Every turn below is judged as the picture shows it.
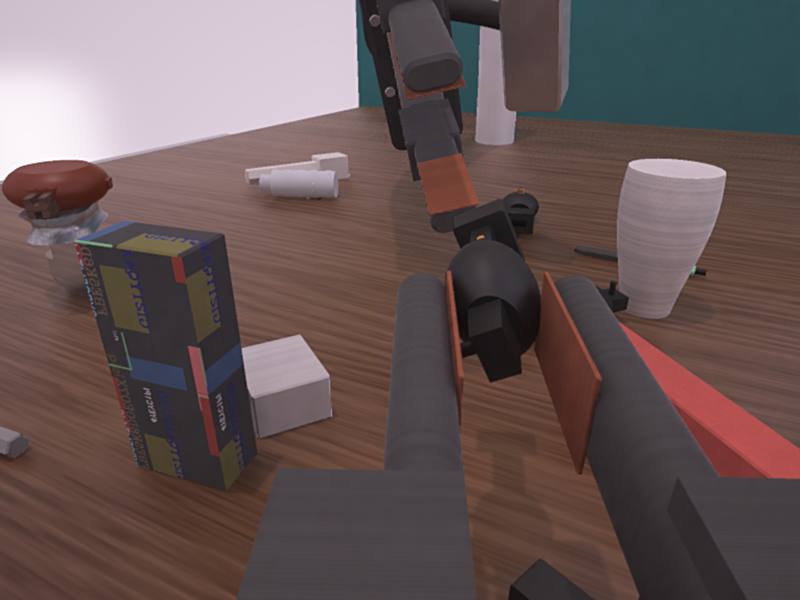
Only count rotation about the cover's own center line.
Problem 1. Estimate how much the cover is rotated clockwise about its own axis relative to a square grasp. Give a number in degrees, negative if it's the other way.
-25

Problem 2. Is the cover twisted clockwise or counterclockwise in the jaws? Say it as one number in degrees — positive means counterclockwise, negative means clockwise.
25

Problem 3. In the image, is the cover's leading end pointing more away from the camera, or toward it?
Away
